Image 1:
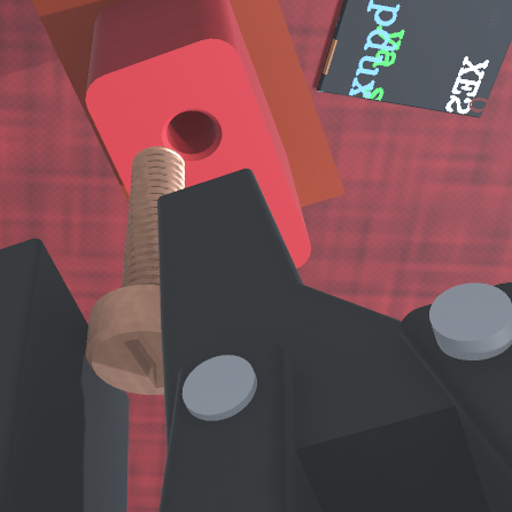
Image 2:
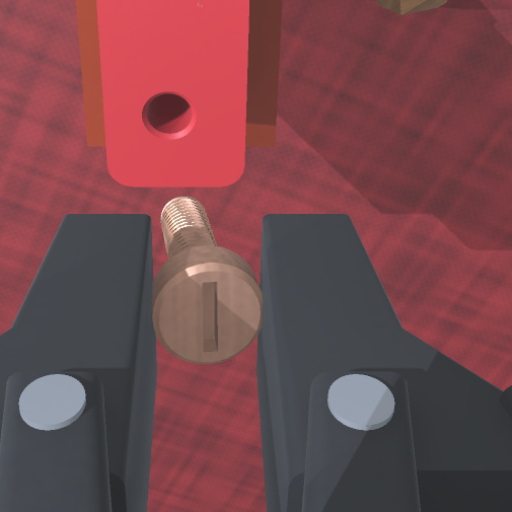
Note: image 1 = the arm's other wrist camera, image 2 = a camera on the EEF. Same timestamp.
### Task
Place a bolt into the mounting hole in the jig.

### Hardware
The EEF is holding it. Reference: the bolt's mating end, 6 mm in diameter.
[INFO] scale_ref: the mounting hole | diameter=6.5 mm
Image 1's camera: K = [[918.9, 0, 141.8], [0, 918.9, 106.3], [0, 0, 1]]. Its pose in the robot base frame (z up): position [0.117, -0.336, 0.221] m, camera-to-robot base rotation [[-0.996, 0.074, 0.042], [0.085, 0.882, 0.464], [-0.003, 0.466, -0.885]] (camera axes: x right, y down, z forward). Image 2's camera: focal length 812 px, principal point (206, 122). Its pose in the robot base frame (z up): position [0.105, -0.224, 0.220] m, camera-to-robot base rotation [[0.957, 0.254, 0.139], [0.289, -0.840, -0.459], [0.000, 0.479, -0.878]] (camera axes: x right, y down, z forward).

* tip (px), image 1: (158, 164)
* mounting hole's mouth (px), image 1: (191, 135)
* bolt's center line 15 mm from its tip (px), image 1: (152, 272)
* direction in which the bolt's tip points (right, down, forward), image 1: [0.05, -0.66, 0.75]
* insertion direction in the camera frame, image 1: [0.00, -0.47, 0.88]
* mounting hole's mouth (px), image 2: (169, 116)
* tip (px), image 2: (183, 216)
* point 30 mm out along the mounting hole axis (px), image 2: (158, 245)
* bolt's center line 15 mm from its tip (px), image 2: (197, 269)
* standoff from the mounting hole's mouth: 16 mm
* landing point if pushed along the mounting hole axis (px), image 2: (185, 154)
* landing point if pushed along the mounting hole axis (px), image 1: (157, 99)

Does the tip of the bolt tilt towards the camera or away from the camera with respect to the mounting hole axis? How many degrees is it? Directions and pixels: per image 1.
14° towards

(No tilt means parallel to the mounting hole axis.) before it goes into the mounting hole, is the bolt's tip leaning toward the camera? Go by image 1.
yes

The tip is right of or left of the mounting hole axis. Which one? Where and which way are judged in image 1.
left

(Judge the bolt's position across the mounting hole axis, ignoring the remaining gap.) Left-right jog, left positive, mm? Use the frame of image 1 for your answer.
-4 mm

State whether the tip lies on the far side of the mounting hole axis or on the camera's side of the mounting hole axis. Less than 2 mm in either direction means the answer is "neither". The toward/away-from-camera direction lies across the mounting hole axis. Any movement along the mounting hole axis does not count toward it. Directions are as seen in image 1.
camera's side

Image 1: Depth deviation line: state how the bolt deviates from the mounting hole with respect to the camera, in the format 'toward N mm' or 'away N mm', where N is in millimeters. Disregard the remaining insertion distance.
toward 5 mm

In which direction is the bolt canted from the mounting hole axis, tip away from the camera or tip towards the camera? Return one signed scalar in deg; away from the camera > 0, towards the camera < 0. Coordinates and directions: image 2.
12

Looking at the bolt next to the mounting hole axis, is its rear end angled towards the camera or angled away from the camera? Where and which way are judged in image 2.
towards

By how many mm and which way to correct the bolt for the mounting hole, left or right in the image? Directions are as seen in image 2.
3 mm left

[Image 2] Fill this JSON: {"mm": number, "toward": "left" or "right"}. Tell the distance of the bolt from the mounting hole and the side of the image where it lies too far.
{"mm": 3, "toward": "right"}
